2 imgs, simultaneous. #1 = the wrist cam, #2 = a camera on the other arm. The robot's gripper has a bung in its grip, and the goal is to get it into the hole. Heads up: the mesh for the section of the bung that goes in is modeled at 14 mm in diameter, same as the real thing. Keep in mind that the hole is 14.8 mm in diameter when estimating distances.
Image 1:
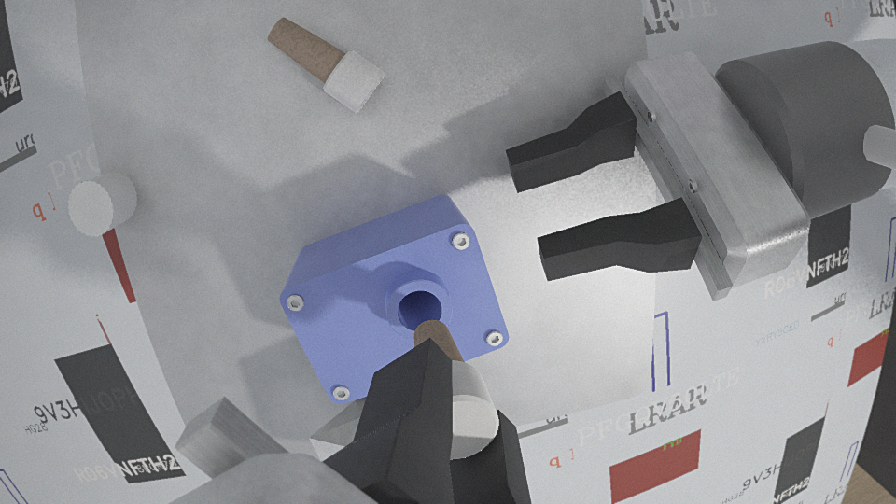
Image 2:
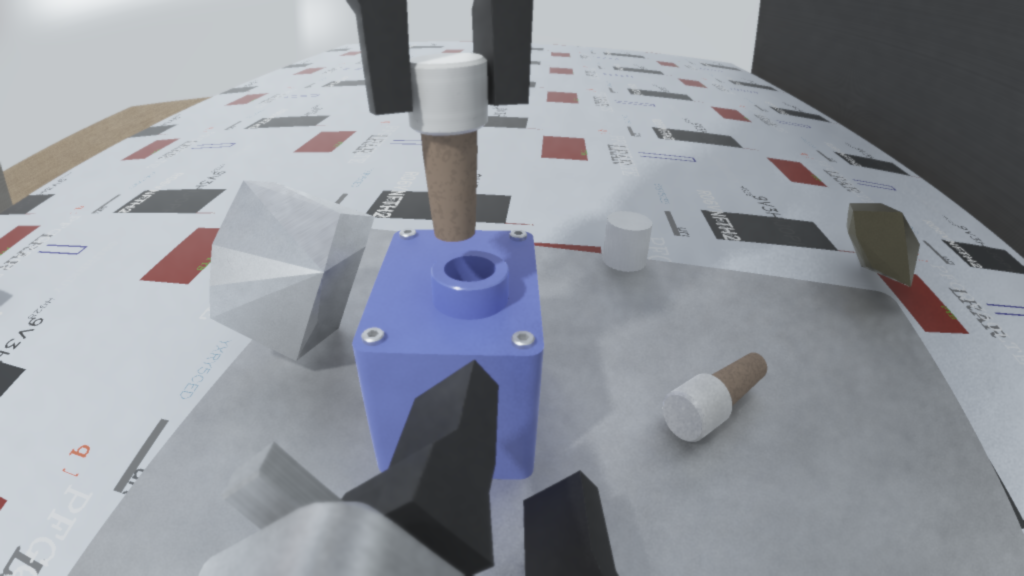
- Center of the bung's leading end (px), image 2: (454, 232)
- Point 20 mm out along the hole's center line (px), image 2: (469, 203)
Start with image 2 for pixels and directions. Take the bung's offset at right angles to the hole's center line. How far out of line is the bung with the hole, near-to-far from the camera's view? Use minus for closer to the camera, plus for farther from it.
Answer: -1.1 mm
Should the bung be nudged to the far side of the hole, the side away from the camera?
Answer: Yes
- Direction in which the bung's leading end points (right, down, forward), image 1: [-0.16, -0.33, 0.93]
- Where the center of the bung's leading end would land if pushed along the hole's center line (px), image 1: (427, 319)
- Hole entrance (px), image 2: (469, 268)
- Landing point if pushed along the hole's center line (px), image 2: (456, 270)
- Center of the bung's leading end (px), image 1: (431, 335)
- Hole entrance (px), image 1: (419, 311)
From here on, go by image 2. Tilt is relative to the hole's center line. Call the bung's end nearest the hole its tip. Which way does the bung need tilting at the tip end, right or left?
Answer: Left
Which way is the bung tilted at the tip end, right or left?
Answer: Right
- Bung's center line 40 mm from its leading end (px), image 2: (446, 85)
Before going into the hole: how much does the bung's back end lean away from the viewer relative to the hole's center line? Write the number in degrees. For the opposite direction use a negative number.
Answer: -1
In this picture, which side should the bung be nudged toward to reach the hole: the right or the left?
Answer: It should be nudged toward the right.
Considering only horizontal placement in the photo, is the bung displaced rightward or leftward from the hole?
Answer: It's displaced leftward.
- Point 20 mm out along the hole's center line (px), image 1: (425, 339)
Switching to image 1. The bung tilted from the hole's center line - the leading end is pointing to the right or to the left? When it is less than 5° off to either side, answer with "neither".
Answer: neither
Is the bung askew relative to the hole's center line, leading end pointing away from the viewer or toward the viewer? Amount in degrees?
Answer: Toward, 2°
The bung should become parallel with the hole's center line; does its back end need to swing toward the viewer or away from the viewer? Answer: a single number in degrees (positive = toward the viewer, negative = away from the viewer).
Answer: 2
